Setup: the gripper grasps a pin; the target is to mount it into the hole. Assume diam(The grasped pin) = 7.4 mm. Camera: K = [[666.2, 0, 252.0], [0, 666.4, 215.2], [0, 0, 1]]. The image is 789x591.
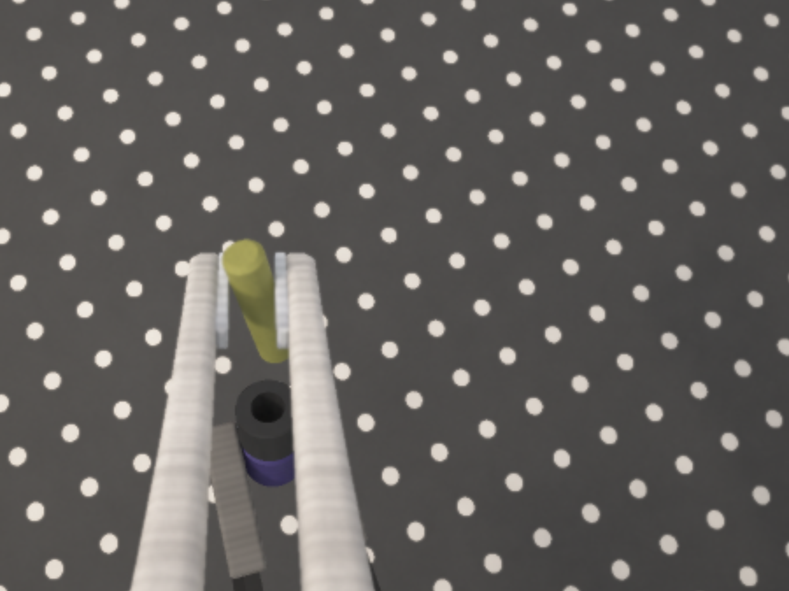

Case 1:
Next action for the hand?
Tilt the pin's tail end 8° right and 6° away from the camera, pivoting on its tip. Move the pin 3.2 mm left and 0.8 mm toward the camera. Then slide it straight in.
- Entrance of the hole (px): (267, 407)
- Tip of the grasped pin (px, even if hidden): (277, 348)
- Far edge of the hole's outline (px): (266, 392)
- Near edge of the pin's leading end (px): (278, 360)
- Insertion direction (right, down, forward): [0.08, 0.74, 0.67]
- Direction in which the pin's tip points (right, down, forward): [0.22, 0.65, 0.73]
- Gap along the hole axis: 19.5 mm
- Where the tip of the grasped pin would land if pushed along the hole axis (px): (281, 402)
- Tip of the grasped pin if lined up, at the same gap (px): (261, 353)
